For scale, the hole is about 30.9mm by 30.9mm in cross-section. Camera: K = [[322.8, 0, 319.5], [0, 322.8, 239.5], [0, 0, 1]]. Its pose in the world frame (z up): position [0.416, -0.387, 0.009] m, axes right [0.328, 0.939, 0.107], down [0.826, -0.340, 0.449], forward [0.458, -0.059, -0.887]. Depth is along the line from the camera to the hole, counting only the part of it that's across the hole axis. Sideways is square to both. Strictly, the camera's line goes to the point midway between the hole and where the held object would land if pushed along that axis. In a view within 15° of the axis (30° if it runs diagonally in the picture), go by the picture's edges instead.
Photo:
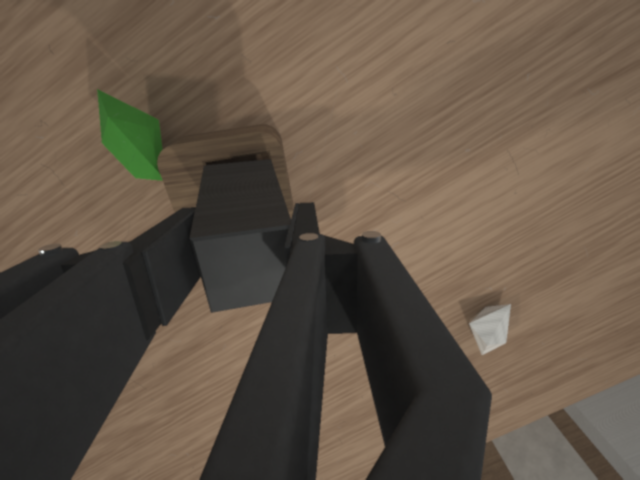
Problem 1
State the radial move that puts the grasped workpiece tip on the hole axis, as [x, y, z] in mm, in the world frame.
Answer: [0.0, 0.0, 0.0]
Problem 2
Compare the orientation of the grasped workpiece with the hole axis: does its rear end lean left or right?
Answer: right
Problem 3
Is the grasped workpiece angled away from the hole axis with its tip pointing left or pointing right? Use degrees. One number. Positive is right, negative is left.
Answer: -9
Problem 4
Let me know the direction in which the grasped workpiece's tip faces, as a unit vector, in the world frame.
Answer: [-0.13, -0.09, -0.99]
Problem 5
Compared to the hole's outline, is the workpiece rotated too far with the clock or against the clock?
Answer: with
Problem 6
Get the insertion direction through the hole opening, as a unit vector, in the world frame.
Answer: [0.00, 0.00, -1.00]
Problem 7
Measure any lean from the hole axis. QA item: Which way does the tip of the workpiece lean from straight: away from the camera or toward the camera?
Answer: The tip leans 2° toward the camera.
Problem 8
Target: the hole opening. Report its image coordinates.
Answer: (244, 188)
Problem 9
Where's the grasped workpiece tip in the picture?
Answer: (242, 191)
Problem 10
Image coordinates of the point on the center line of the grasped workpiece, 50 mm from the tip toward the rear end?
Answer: (247, 247)
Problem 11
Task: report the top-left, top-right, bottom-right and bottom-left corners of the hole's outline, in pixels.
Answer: (204, 162), (268, 152), (280, 211), (221, 220)
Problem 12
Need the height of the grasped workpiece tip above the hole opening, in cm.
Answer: 0.58 cm
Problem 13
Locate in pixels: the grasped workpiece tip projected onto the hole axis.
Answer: (242, 191)
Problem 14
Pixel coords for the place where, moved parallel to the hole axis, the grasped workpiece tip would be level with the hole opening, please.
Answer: (244, 188)
